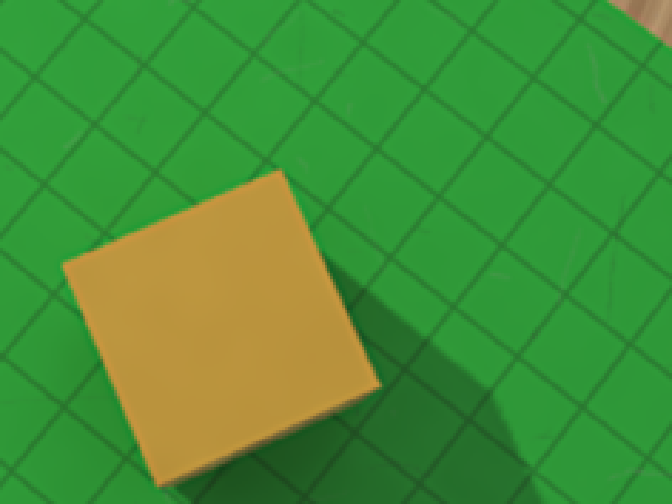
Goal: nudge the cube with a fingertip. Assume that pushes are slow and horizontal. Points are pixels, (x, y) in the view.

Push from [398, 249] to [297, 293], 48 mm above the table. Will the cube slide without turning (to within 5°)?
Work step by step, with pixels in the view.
In the view, it goes mostly left.
The center of mass is at [222, 337]. Projected to the push's height, it's at [220, 328].
The push's line passes through the center of mass.
Pushing left, through the center of mass, slides it with almost no turn.
Answer: Yes.
